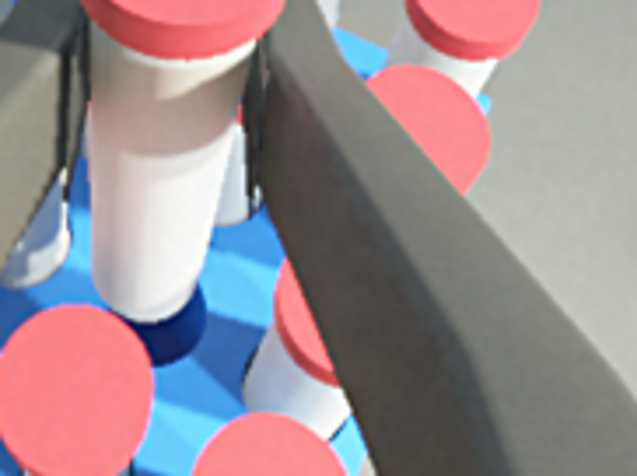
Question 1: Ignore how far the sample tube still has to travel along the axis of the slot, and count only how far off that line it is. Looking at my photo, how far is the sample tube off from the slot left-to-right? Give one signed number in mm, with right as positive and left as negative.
-3.1 mm
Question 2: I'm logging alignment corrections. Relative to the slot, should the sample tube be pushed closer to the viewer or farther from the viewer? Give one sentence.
It should be pushed farther from the viewer.
